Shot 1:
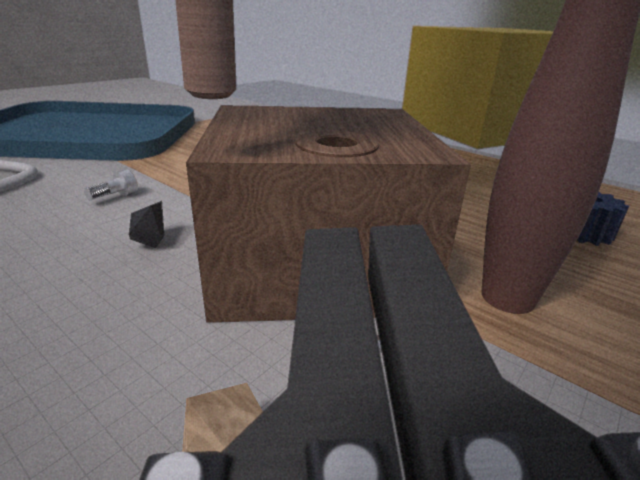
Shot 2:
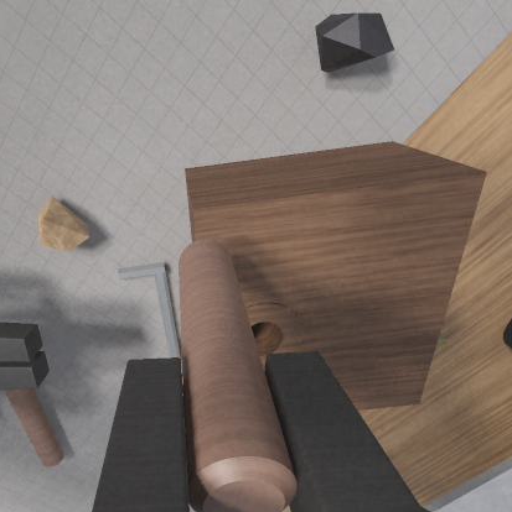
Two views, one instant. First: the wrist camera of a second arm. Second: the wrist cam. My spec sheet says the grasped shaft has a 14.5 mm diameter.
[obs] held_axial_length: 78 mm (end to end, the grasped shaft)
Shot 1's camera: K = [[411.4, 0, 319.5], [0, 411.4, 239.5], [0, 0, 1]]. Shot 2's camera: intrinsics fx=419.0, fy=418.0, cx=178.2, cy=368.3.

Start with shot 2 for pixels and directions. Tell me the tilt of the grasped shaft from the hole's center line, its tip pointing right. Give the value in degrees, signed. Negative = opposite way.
1

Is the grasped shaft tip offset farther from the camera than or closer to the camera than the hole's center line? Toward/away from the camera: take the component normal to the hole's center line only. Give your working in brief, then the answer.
Shot 2: tip at (204, 262), hole at (263, 340)
Shot 1: tip at (211, 95), hole at (337, 140)
Let g be the gap along the axis, d the offset away from shot 2's camera, and s the offset to the right in shot 2
s ≈ -10.3 mm
In shot 2 it looks -25.8 mm out along the axis: 0.56 g + 0.83 d + 0.05 s = -25.8
In shot 1 it looks 10.8 mm out along the axis: 0.96 g + 0.09 d + 0.25 s = 10.8
Solving: g = 17.9 mm, d = -42.6 mm
Final answer: closer

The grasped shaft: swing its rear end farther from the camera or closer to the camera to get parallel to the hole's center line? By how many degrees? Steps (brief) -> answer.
If it were straight, the grasped shaft would be seen about 22° from end-on
It's seen about 23° from end-on
Its rear end leans 23 - 22 = 1° farther from the camera, so its tip points closer to the camera
Final answer: closer, 1°

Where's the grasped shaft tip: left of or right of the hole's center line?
left
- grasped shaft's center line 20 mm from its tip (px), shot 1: (205, 15)
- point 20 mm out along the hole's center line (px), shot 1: (340, 81)
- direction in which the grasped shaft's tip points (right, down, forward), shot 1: [-0.06, 0.87, 0.50]
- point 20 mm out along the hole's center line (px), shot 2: (274, 372)
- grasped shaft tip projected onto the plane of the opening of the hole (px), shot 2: (200, 240)
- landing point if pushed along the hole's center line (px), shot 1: (216, 157)
